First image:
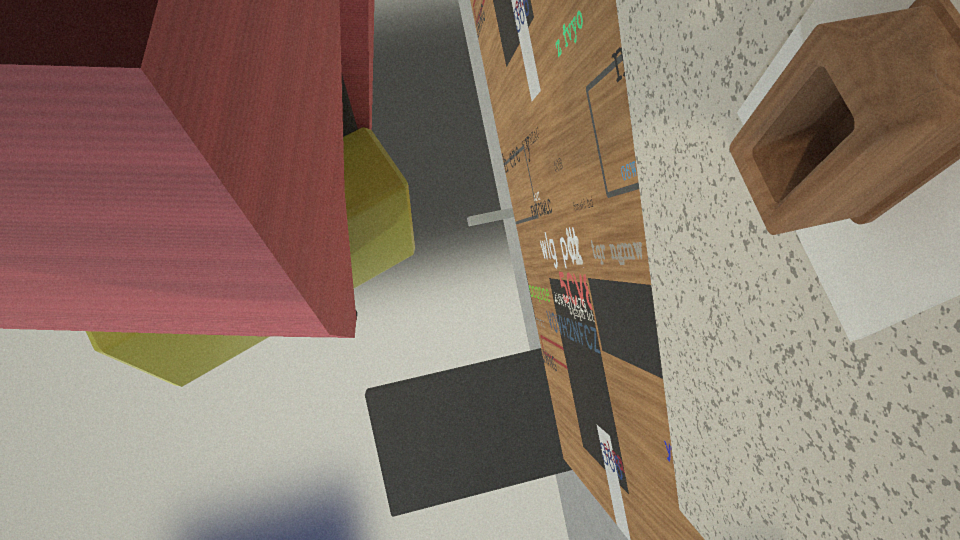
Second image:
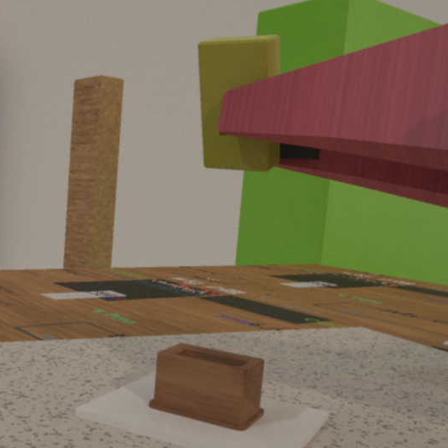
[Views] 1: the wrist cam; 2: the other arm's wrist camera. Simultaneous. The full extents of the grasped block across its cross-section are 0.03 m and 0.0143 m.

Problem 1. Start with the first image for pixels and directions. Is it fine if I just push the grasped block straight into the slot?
Not yet. Tilt the grasped block's rear end 17.1 degrees up in the image and 10.3 degrees away from the camera, pivoting on its tip. Move the grasped block 4.9 mm down in the image and 3.1 mm away from the camera. Then push it straight in.
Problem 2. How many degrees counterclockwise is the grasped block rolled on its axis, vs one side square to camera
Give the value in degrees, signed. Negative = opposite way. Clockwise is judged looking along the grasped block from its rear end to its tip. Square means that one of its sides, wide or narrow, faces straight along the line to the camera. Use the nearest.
26.7
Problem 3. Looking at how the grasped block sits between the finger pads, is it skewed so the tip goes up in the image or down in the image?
up
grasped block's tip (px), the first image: (395, 194)
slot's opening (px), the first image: (791, 141)
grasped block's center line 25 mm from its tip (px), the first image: (275, 259)
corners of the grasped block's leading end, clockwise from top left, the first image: (370, 128), (407, 182), (415, 248), (385, 204)
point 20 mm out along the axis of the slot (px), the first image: (705, 158)
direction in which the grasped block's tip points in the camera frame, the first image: [0.83, -0.50, 0.25]
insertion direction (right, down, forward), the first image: [0.97, -0.21, 0.12]
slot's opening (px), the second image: (210, 355)
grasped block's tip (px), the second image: (241, 165)
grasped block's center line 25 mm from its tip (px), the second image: (239, 107)
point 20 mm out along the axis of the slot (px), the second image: (214, 312)
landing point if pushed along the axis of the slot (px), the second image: (223, 356)
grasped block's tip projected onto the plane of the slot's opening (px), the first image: (798, 116)
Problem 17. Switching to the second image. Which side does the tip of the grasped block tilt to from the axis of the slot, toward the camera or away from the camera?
away
